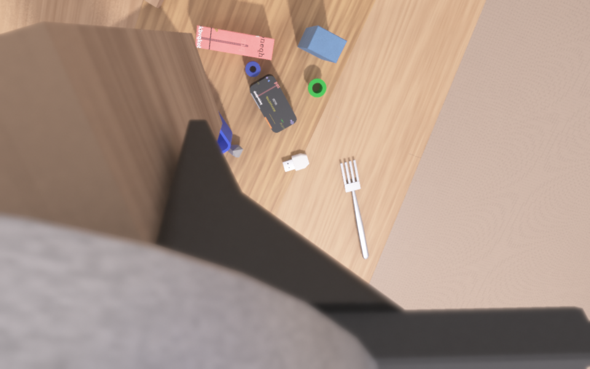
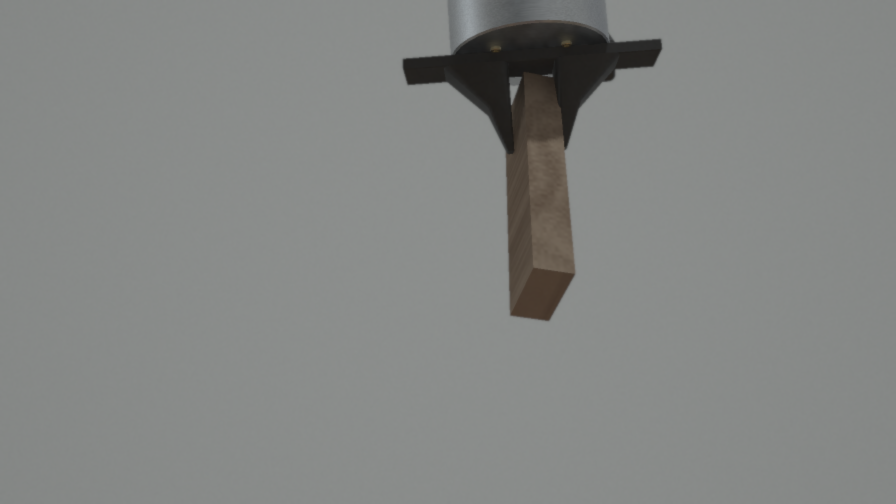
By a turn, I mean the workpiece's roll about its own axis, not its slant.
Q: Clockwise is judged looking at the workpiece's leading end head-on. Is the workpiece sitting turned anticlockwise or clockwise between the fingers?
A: clockwise
